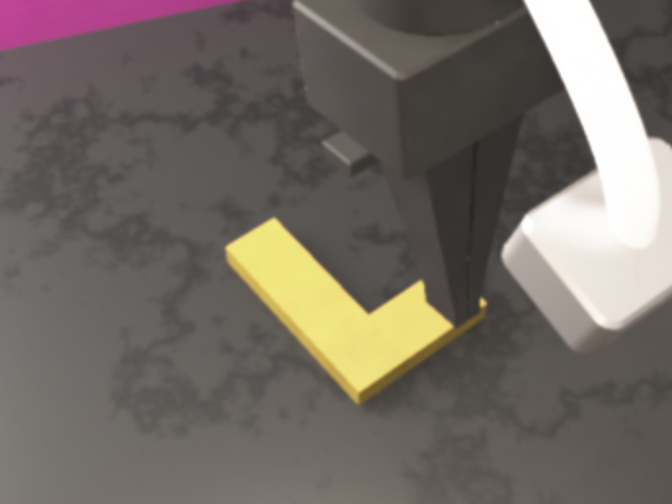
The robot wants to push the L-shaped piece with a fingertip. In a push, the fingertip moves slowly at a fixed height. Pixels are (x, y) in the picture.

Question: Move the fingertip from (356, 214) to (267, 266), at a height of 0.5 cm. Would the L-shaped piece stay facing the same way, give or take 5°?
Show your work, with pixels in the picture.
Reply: In the picture, it goes mostly left.
The center of mass is at (350, 310).
The push's line passes above the center of mass.
Pushing left, above the center of mass, turns it counterclockwise.
Answer: No
